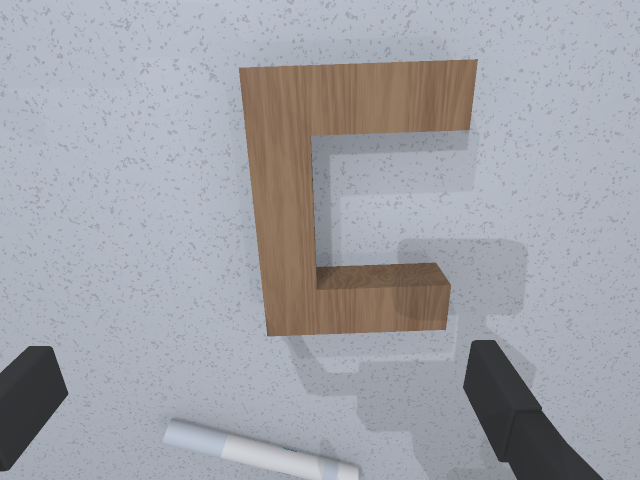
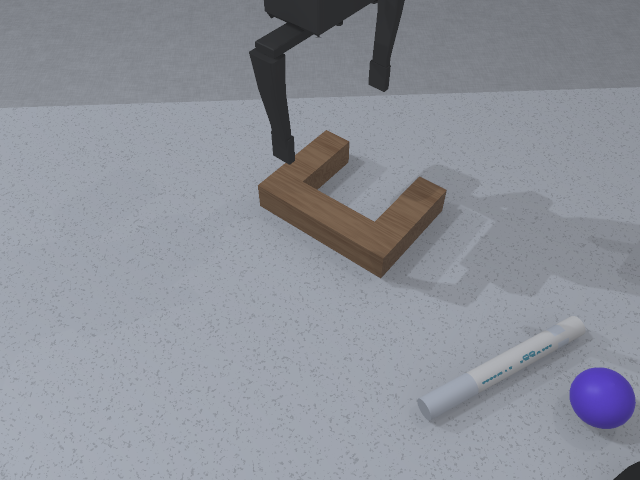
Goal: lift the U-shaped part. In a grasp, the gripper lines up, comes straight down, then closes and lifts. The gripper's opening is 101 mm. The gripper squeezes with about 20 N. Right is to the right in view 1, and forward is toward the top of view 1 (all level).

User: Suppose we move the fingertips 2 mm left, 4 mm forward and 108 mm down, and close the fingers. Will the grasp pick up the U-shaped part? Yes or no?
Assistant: Yes

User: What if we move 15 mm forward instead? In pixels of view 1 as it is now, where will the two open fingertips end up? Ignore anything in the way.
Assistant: (44, 319) and (476, 314)
